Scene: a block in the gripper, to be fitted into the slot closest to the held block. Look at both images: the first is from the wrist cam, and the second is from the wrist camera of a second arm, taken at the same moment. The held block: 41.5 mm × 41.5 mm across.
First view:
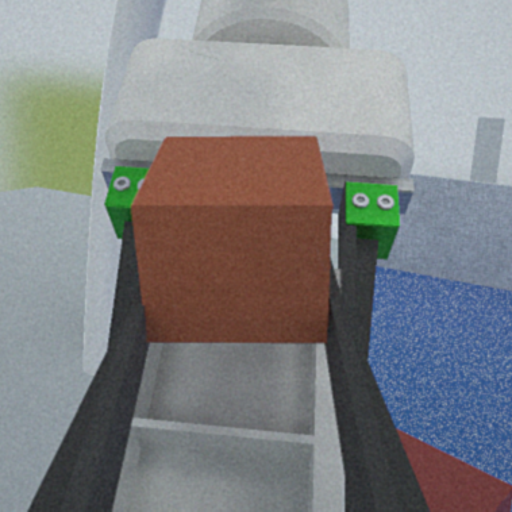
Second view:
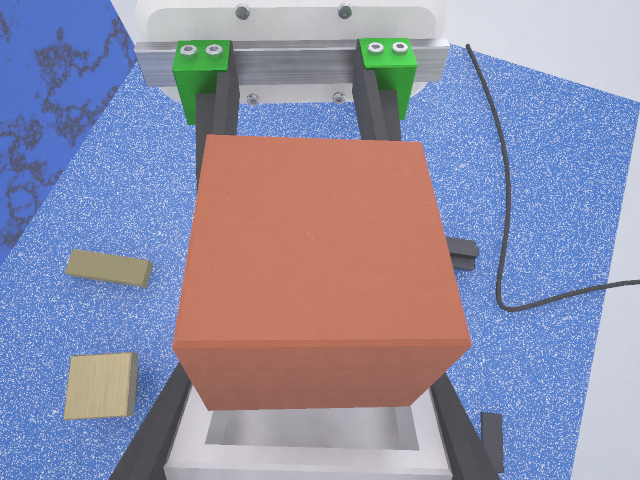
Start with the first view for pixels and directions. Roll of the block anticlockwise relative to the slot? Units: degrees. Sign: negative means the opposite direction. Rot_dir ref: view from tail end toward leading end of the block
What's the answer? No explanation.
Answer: 4

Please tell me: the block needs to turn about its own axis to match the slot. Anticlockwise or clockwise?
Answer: Clockwise

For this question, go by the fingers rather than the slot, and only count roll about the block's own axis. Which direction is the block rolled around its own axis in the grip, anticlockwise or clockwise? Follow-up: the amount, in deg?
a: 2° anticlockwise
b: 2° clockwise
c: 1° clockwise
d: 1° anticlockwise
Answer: b

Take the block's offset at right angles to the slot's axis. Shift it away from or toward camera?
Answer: Toward

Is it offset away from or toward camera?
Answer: Away

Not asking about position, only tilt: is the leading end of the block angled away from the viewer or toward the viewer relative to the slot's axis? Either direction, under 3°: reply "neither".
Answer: Toward

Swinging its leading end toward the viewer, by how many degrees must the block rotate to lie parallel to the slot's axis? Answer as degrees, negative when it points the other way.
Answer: -24
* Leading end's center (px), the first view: [240, 293]
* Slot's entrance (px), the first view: [233, 342]
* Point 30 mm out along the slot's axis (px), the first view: [230, 286]
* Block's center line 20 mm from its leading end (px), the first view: [238, 226]
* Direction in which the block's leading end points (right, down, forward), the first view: [0.02, 0.91, 0.41]
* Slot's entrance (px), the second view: [314, 364]
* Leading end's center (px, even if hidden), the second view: [308, 316]
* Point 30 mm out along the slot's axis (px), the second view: [317, 273]
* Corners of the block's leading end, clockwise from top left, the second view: [228, 244], [381, 246], [404, 403], [212, 407]
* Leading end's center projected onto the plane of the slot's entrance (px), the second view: [306, 376]
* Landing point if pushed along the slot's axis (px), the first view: [241, 330]
